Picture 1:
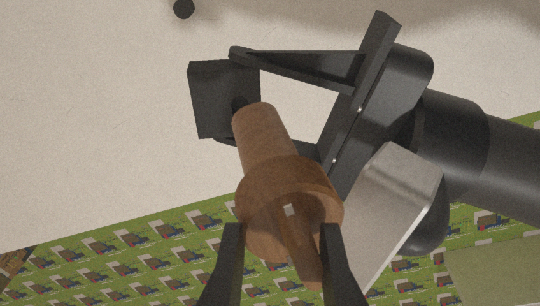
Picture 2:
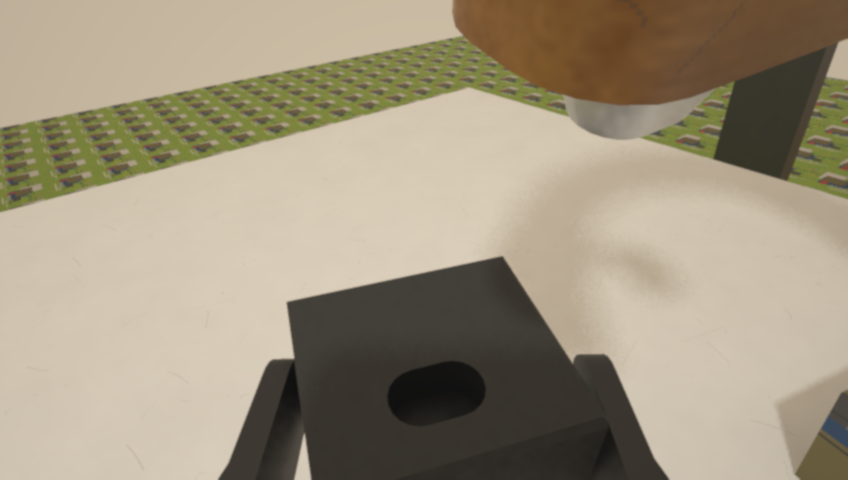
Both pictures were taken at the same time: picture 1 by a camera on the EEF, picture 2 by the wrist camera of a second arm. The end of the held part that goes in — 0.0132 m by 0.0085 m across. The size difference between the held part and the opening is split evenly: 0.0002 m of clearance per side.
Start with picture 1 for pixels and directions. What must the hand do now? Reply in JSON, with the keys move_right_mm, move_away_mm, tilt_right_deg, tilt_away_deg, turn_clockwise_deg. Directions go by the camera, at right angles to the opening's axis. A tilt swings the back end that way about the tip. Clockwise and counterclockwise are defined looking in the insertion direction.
{"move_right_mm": -6.9, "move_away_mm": 13.0, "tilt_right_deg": -7, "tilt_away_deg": 0, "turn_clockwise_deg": 14}
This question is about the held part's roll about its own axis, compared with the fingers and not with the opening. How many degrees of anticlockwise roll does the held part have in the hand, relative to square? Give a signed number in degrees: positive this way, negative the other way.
+14
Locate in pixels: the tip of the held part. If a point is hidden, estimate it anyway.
[257, 127]
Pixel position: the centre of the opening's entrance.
[240, 108]
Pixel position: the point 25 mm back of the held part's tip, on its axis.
[271, 164]
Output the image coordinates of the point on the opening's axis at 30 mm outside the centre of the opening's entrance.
[241, 139]
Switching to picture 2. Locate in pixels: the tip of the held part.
[627, 108]
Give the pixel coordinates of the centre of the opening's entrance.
[436, 391]
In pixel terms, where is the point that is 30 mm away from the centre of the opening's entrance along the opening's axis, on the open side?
[440, 212]
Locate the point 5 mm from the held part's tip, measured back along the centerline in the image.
[649, 47]
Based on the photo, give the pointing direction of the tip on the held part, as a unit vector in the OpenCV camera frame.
[-0.03, 0.68, 0.73]
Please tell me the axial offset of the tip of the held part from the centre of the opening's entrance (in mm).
42.1
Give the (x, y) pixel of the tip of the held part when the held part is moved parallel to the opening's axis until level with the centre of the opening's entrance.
[547, 409]
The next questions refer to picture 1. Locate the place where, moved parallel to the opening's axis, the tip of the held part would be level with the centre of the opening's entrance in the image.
[252, 83]
